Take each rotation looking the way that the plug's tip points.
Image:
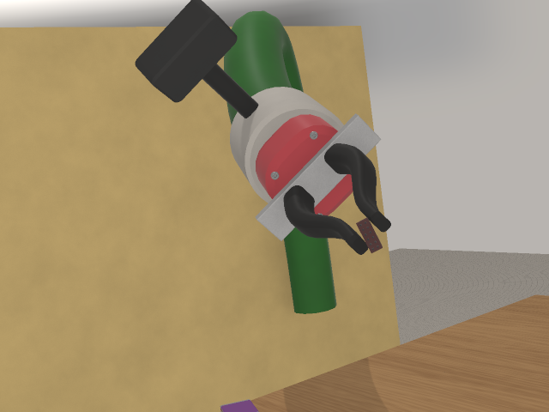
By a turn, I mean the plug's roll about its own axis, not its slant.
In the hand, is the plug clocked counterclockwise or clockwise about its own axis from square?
Counterclockwise
